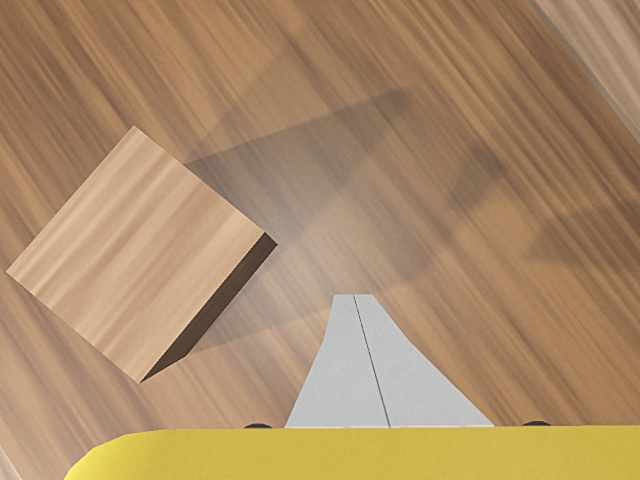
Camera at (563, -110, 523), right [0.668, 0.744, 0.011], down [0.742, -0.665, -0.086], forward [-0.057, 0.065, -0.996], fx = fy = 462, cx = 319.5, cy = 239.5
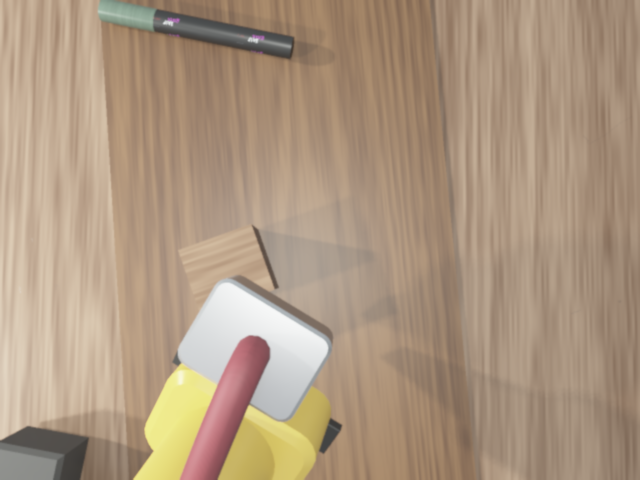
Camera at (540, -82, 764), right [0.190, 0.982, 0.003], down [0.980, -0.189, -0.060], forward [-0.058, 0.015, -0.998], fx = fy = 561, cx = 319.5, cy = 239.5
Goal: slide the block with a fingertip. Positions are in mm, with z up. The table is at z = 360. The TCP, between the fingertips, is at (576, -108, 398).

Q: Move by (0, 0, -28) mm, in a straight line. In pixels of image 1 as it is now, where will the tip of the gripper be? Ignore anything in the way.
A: (345, 307)

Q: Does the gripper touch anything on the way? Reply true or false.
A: false
